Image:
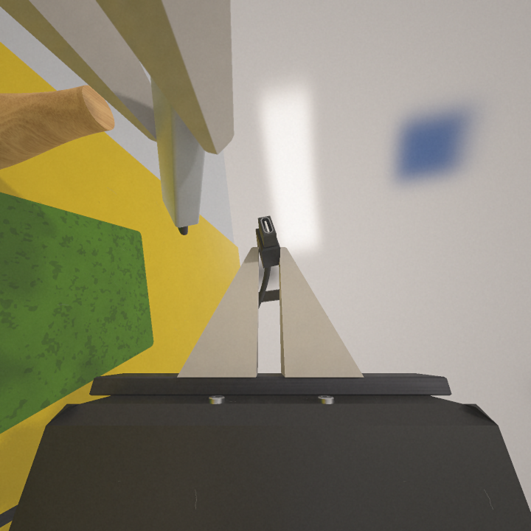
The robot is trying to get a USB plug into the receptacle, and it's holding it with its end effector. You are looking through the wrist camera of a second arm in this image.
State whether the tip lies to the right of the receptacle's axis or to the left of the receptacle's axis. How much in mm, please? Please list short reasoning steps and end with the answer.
Tip at (180, 226), receptacle at (266, 225)
Gap along the axis ≈ 14.9 mm
Pushed straight in, it lands at (194, 252)
Its miss has a component of 76.4 px to the left
Scale that way ≈ 2.36 px/mm
Offset = 76.4 / 2.36 = 32.4 mm
Answer: Left, 32.4 mm
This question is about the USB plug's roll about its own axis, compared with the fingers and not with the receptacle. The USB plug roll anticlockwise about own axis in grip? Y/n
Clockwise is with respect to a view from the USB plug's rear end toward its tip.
No
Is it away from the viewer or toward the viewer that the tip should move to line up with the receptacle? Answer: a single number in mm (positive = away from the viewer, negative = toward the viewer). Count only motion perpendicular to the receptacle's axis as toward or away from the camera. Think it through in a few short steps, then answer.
Tip at (180, 226), receptacle at (266, 225)
Gap along the axis ≈ 14.9 mm
Pushed straight in, it lands at (194, 252)
Its miss has a component of 9.1 px toward the viewer
Scale that way ≈ 1.76 px/mm
Offset = 9.1 / 1.76 = 5.2 mm
Answer: +5.2
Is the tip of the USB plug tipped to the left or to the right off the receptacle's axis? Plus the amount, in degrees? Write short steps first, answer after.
Tip at (180, 226)
30 mm back along its center line: (180, 140)
If it were straight, that would be at (129, 133)
The difference has a component of 47.4 px to the right
At about 4.55 px/mm, that's 47.4 / 4.55 = 10.4 mm
Its rear end leans asin(10.4 / 30) = 20° that way, so its tip points to the left
Answer: Left, 20°
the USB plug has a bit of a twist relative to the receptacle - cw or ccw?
ccw
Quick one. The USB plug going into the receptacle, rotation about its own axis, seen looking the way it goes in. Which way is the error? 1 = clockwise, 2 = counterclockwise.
2
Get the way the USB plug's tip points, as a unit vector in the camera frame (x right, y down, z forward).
[-0.33, 0.51, 0.79]
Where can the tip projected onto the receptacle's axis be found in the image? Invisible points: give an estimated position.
(265, 197)
